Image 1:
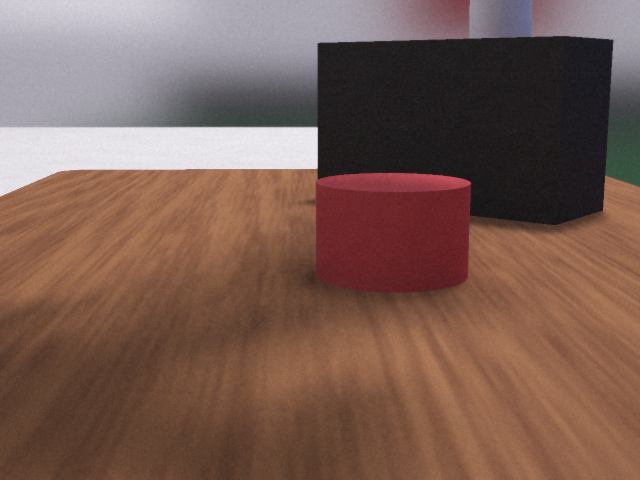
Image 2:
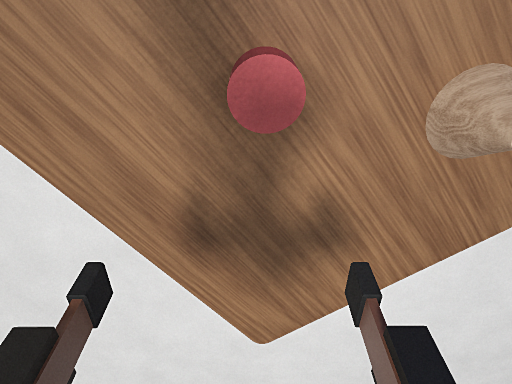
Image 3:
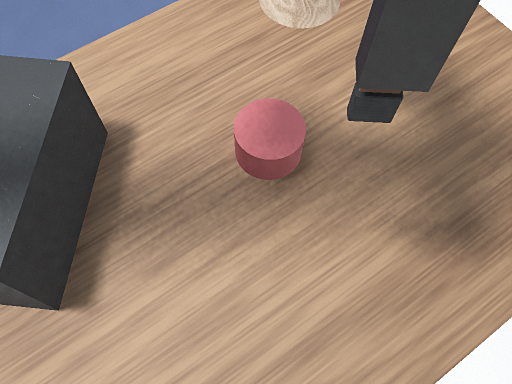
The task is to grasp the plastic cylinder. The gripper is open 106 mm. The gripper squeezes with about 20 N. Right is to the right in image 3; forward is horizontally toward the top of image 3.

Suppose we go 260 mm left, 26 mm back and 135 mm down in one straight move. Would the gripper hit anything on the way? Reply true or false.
true
